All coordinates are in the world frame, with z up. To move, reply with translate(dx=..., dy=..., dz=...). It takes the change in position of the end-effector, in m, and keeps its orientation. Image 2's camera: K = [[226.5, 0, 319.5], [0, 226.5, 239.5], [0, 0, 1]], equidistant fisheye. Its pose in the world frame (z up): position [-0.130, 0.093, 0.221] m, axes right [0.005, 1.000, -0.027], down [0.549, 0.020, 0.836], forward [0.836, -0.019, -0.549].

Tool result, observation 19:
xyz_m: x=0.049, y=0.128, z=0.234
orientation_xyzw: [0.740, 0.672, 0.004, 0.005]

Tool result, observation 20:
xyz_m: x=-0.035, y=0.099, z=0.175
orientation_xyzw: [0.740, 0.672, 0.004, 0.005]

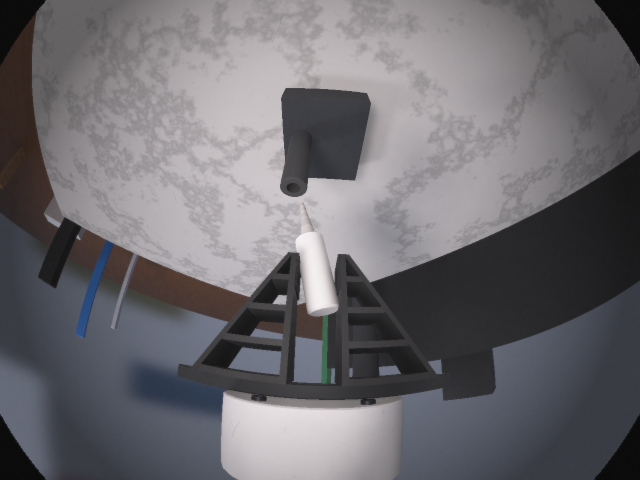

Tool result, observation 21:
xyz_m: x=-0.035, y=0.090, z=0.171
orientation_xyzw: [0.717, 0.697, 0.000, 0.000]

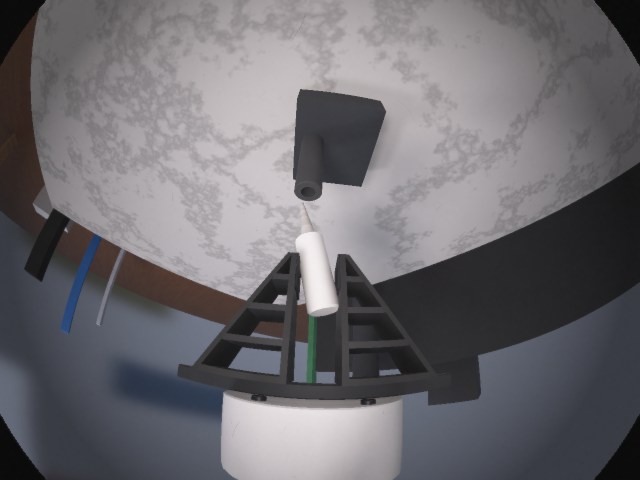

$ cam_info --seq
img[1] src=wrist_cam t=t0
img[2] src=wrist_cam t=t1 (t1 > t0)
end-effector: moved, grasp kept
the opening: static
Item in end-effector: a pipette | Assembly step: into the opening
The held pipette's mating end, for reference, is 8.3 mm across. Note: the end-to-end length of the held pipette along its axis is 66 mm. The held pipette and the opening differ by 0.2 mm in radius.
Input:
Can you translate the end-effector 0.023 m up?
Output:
translate(dx=0.000, dy=0.000, dz=0.023)

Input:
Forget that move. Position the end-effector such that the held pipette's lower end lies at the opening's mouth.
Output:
translate(dx=-0.002, dy=0.003, dz=-0.007)
